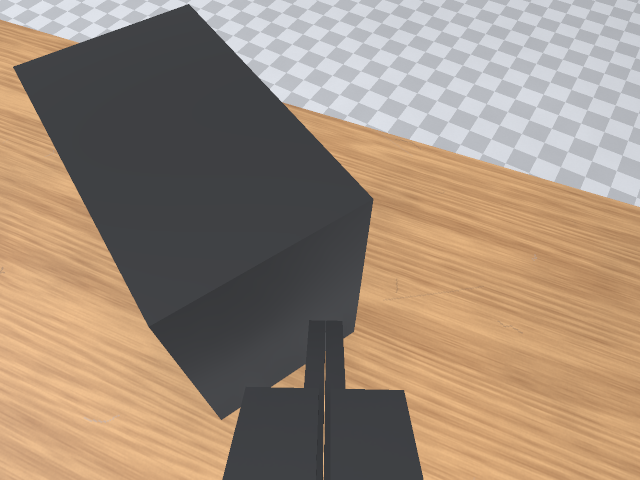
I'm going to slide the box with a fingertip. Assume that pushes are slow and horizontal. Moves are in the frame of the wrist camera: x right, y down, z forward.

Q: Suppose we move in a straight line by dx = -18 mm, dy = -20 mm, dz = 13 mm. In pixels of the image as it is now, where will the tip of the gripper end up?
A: (260, 275)

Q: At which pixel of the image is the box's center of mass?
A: (205, 216)

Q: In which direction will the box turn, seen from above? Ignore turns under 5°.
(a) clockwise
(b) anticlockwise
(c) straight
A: c
